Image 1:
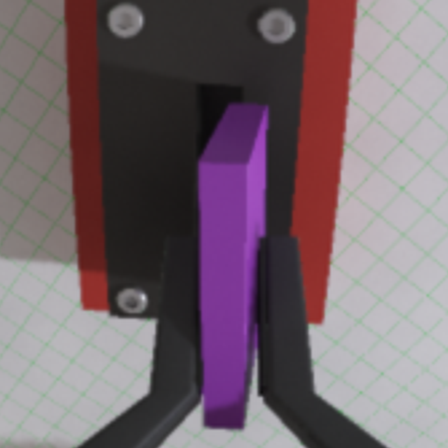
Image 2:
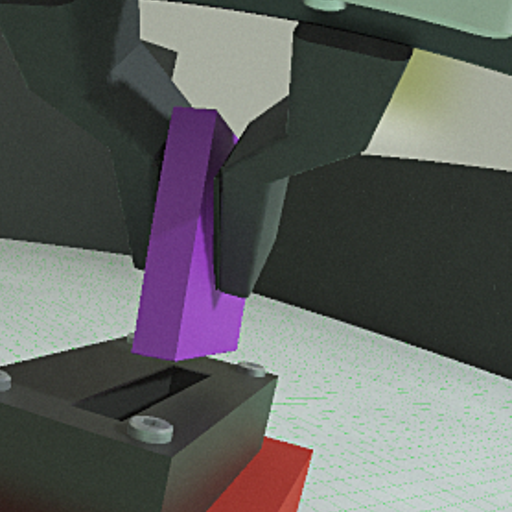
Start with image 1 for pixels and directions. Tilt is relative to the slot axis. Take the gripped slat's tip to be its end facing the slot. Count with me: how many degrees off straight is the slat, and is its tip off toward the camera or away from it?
5 degrees, away from the camera.
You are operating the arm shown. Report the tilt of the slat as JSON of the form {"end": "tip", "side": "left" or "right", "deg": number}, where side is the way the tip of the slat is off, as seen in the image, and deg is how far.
{"end": "tip", "side": "right", "deg": 4}
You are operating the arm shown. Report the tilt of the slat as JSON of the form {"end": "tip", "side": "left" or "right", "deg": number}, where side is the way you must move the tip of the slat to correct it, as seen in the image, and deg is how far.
{"end": "tip", "side": "left", "deg": 4}
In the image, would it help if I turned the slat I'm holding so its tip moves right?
No
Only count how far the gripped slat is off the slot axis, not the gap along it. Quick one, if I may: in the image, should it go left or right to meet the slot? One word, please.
left
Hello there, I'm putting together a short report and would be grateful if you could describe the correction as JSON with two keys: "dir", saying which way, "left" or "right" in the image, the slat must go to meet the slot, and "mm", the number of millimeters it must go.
{"dir": "left", "mm": 6}
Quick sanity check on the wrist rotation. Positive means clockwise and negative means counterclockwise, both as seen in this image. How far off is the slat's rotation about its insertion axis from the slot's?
-2°
